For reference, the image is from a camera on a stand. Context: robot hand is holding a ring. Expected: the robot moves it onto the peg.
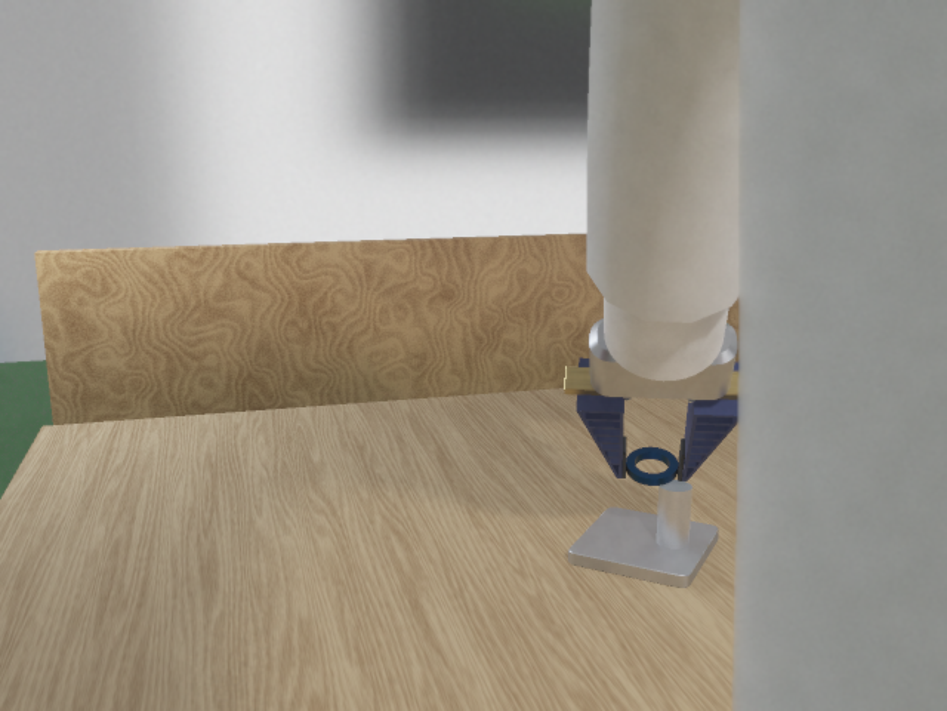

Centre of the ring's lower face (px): (651, 469)
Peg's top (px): (675, 485)
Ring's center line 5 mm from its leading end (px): (652, 463)
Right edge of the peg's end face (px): (692, 487)
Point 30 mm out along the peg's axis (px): (677, 440)
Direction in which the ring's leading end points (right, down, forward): [0.06, 0.85, 0.53]
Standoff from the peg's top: 7.7 mm
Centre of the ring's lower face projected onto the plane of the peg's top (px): (651, 481)
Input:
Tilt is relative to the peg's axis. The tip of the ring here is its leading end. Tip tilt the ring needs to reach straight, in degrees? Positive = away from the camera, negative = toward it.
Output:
-19°
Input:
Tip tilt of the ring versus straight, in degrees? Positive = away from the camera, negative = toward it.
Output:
+19°
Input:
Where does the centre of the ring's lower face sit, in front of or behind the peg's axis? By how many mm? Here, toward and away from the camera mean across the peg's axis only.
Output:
Hard to tell from this view: somewhere between 1.0 mm in front and 10.0 mm behind. A closer look or another angle would help.
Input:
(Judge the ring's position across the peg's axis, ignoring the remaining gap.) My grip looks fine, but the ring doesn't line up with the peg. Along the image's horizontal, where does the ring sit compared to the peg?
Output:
To the left of it.
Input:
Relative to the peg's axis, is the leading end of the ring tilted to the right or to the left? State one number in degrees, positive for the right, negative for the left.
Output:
0
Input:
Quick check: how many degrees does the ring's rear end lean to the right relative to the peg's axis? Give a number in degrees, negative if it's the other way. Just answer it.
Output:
0
